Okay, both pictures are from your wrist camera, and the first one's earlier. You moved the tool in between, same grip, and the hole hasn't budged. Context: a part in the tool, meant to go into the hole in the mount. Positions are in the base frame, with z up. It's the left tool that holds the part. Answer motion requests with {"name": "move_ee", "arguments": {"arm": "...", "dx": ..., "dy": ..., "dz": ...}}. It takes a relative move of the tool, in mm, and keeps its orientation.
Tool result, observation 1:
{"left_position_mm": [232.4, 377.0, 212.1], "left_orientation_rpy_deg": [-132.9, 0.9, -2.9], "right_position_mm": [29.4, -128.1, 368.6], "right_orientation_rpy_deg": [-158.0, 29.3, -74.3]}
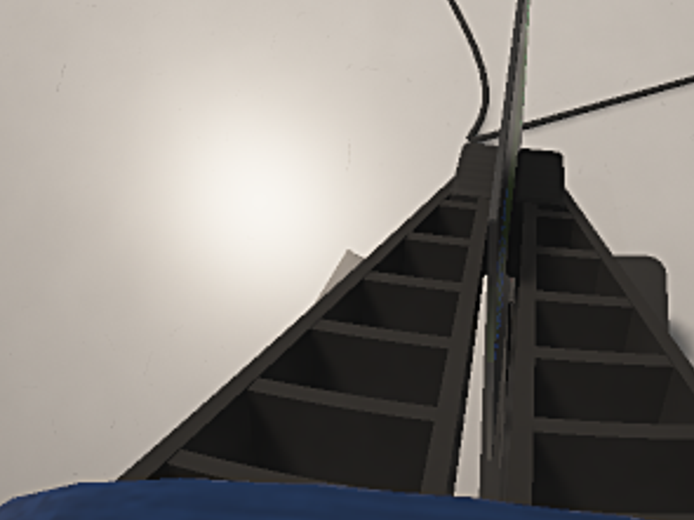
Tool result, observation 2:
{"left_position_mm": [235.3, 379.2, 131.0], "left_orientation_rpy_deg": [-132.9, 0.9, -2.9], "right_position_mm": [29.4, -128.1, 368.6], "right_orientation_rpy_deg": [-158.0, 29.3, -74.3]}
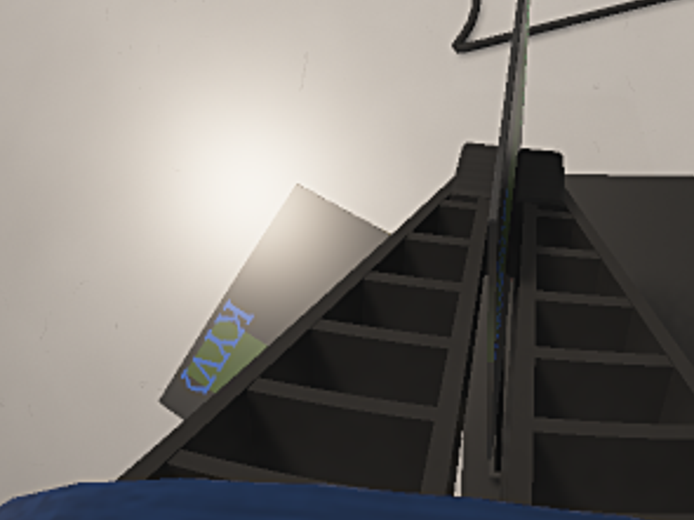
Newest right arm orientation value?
[-158.0, 29.3, -74.3]
